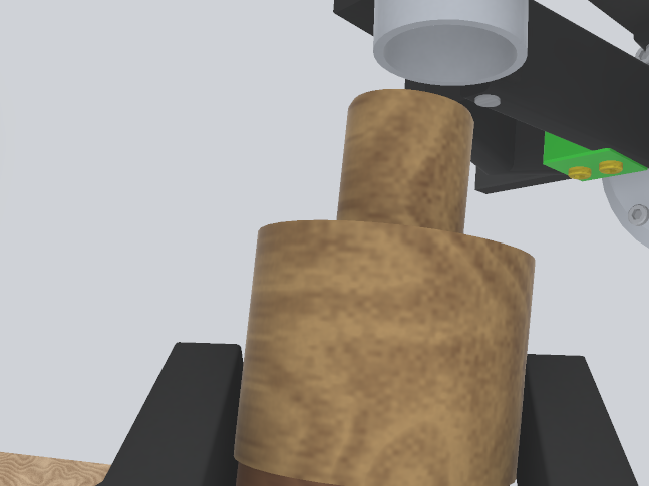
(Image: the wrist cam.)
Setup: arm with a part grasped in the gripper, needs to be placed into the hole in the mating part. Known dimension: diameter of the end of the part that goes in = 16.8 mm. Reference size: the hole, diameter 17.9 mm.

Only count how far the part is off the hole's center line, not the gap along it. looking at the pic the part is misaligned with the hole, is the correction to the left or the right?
to the right
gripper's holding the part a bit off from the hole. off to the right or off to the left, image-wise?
to the left
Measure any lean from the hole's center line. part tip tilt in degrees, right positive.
4
